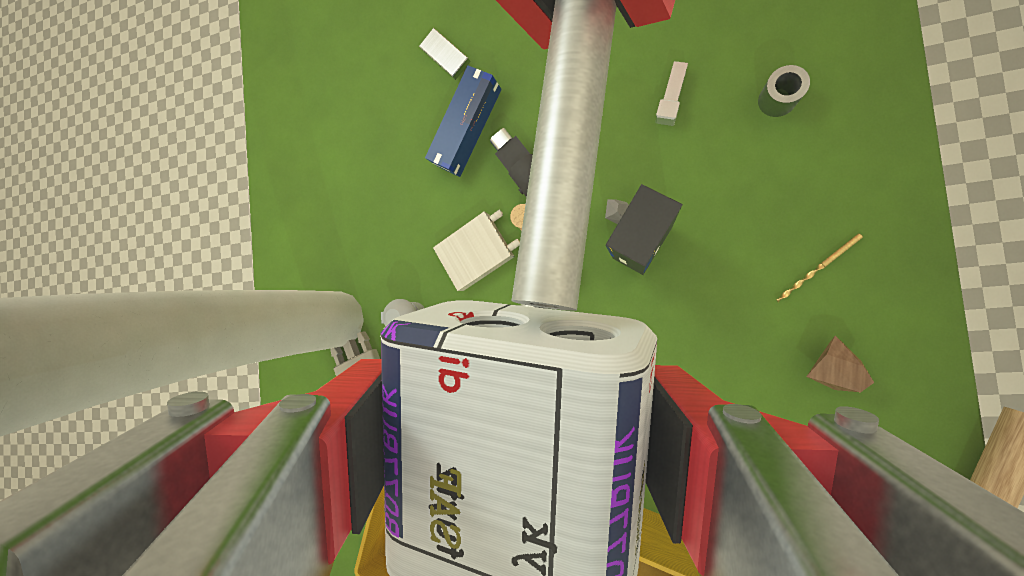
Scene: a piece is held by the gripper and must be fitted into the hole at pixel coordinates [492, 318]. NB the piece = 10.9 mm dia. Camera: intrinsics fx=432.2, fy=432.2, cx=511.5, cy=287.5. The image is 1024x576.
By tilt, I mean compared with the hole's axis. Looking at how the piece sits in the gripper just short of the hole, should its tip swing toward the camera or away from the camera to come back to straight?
Its tip should swing 15° away from the camera.
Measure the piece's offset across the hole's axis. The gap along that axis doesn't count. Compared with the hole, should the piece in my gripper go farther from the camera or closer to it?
It should go farther from the camera.
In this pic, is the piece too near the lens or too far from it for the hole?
Too near
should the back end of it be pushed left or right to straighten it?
left
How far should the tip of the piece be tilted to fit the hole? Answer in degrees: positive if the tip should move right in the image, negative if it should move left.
+7°
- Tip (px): (543, 305)
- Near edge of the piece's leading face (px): (547, 303)
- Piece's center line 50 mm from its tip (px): (582, 26)
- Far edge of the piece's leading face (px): (541, 307)
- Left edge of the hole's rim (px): (460, 317)
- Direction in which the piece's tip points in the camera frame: [-0.14, 0.98, -0.10]
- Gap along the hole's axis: 3.4 mm
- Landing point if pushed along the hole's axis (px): (543, 325)
